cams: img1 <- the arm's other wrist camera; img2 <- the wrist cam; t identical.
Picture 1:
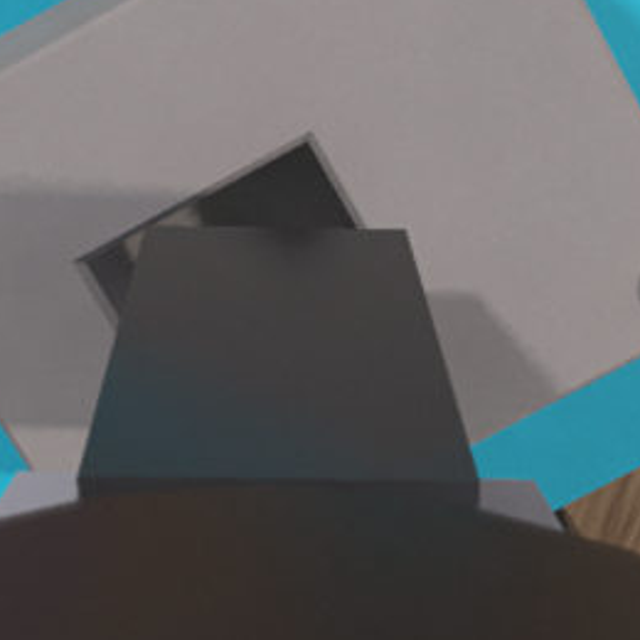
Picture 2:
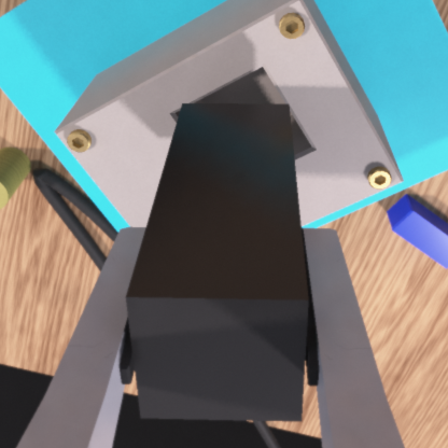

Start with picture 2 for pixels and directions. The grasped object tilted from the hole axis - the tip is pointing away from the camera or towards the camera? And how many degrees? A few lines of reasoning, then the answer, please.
Tip at (236, 149)
50 mm back along its center line: (224, 296)
If it were straight, that would be at (221, 291)
The difference has a component of 3.9 px away from the camera
At about 4.3 px/mm, that's 3.9 / 4.3 = 0.9 mm
Its back end leans asin(0.9 / 50) = 1° that way, so its tip points towards the camera
Answer: 1° towards

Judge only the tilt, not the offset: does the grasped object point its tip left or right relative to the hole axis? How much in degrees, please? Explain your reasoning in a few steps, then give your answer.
Tip at (236, 149)
50 mm back along its center line: (224, 296)
If it were straight, that would be at (221, 291)
The difference has a component of 3.3 px right
At about 5.61 px/mm, that's 3.3 / 5.61 = 0.6 mm
Its back end leans asin(0.6 / 50) = 1° that way, so its tip points left
Answer: 1° left

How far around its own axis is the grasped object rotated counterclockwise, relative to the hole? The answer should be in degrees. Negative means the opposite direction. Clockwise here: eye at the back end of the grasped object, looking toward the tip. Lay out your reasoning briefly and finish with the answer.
Across its tip, its midline runs from (184, 149) to (287, 150)
Matched to the hole, that would run from (193, 171) to (281, 127)
So it's rolled about 30° clockwise
Answer: -30

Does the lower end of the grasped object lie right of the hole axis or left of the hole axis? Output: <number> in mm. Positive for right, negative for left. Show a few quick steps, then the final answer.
Tip at (236, 149), hole at (243, 131)
Gap along the axis ≈ 11.1 mm
Pushed straight in, it lands at (238, 129)
Its miss has a component of 5.8 px left
Scale that way ≈ 3.59 px/mm
Offset = 5.8 / 3.59 = 1.6 mm
Answer: -1.6

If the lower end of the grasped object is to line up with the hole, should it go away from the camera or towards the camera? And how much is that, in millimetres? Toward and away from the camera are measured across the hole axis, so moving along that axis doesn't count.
0.5 mm away
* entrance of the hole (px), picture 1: (258, 310)
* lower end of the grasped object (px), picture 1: (273, 351)
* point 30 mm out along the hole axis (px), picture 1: (259, 416)
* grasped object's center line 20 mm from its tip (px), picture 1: (274, 423)
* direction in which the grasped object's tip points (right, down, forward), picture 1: [-0.01, -0.20, 0.98]
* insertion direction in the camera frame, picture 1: [-0.02, -0.22, 0.98]
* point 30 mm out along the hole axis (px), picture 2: (238, 193)
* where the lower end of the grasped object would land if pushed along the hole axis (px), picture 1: (272, 316)

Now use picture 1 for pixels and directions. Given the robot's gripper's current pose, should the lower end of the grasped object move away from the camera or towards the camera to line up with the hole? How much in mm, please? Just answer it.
0.7 mm towards

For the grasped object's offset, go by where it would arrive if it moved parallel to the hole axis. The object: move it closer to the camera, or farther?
Closer
